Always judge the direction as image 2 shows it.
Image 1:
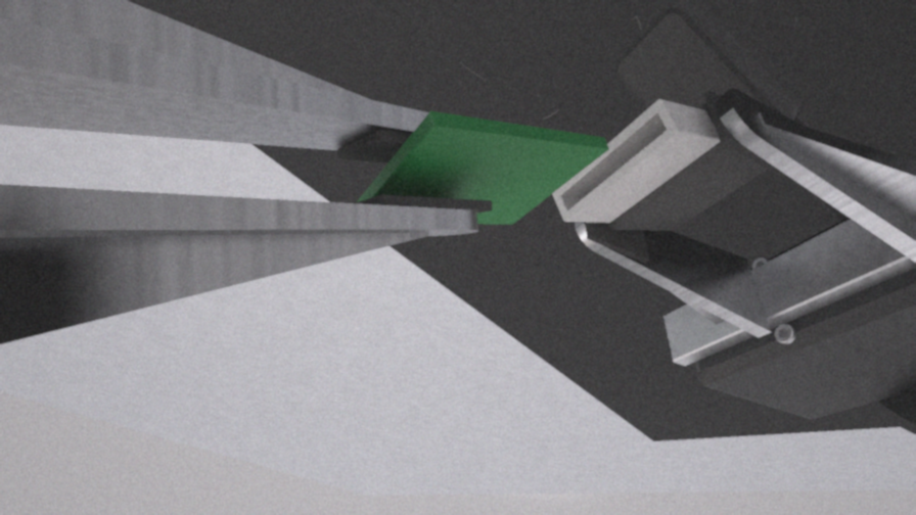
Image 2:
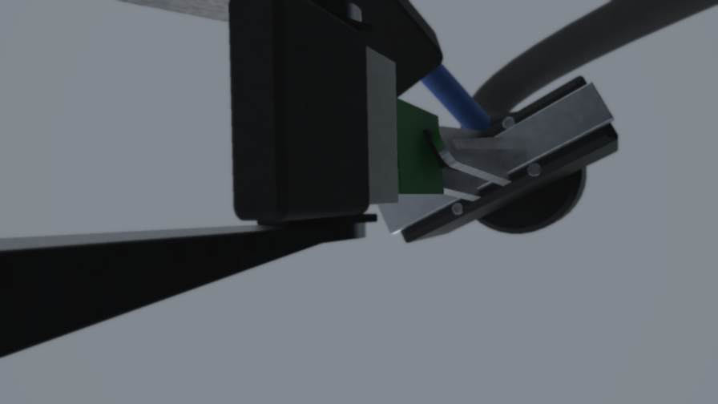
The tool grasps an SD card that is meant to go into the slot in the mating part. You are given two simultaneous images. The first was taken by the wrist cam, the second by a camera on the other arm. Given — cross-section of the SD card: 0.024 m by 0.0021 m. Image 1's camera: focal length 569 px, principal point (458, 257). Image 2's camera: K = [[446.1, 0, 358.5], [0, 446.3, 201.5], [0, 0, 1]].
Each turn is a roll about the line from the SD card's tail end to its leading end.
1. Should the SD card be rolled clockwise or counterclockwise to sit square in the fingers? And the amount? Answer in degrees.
Counterclockwise, 22.4°
